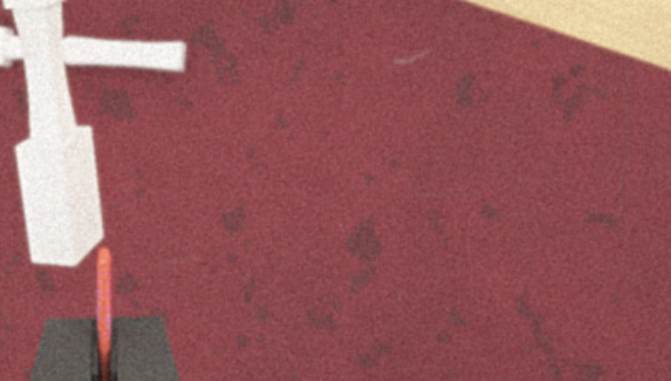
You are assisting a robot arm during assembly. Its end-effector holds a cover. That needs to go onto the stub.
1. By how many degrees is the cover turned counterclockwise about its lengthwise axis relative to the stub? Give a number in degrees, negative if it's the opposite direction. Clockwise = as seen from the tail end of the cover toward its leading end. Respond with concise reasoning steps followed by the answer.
Across its leading end, its midline runs from (47, 248) to (90, 251)
Matched to the stub, that would run from (44, 251) to (92, 248)
So it's rolled about 20° clockwise
Answer: -20
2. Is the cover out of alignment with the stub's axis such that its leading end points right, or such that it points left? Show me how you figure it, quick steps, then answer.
Leading end at (68, 249)
30 mm back along its center line: (43, 55)
If it were straight, that would be at (63, 54)
The difference has a component of 20.2 px left
At about 7.11 px/mm, that's 20.2 / 7.11 = 2.8 mm
Its tail end leans asin(2.8 / 30) = 5° that way, so its leading end points right
Answer: Right
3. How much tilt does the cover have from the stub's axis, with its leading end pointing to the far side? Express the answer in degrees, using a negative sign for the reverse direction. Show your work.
If it were straight, the cover would be seen about 66° from end-on
It's seen about 67° from end-on
Its tail end leans 67 - 66 = 1° to the far side, so its leading end points to the near side
Answer: -1
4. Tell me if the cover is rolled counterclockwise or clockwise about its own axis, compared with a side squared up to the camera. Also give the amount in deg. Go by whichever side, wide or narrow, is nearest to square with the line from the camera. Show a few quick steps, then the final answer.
Across its leading end, its midline runs from (47, 248) to (90, 251)
Square to the camera, that would run from (44, 253) to (92, 246)
So it's rolled about 28° clockwise
Answer: Clockwise, 28 deg
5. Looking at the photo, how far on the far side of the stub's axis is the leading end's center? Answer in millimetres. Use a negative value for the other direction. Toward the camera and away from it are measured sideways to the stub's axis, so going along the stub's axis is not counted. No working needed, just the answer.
0.4
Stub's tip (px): (103, 253)
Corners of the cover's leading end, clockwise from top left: (30, 263), (62, 234), (104, 237), (75, 267)
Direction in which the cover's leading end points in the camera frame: [0.10, 0.95, 0.31]
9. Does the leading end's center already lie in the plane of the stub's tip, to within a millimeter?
Yes
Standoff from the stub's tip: 0.6 mm
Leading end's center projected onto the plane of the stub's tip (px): (68, 253)
